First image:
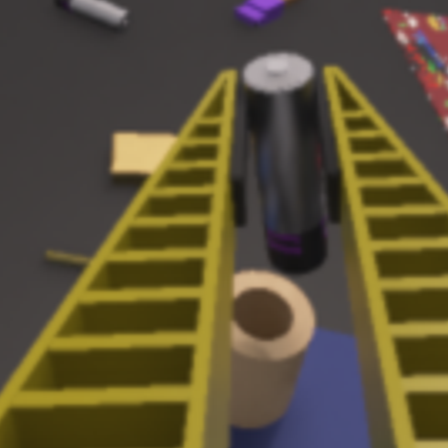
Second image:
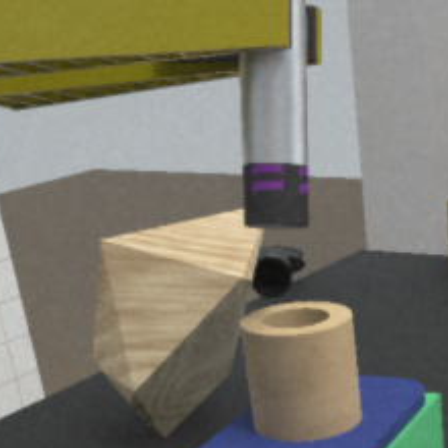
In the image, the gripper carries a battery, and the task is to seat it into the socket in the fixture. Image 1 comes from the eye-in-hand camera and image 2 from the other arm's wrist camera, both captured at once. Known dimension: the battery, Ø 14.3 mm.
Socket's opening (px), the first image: [262, 312]
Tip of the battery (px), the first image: [297, 252]
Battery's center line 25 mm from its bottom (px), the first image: [288, 168]
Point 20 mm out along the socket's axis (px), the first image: [277, 254]
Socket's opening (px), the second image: [296, 317]
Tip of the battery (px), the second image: [276, 227]
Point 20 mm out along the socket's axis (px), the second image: [285, 230]
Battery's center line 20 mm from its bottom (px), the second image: [274, 131]
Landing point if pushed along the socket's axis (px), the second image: [288, 323]
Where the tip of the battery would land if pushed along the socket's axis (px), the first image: [280, 316]

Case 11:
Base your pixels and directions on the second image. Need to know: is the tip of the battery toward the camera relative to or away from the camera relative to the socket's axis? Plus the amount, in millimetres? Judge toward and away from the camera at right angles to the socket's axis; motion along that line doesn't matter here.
4.1 mm toward

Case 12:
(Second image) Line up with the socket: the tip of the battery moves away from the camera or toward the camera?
Away

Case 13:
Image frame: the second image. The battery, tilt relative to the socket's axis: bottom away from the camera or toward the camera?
Toward

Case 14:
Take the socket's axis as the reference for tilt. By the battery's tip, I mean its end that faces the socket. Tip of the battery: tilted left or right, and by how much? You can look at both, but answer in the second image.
Left by 6°

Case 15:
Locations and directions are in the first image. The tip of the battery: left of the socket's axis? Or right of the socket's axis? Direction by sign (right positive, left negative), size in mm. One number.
4.4

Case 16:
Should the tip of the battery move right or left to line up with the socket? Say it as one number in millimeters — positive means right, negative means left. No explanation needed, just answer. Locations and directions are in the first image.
-4.4
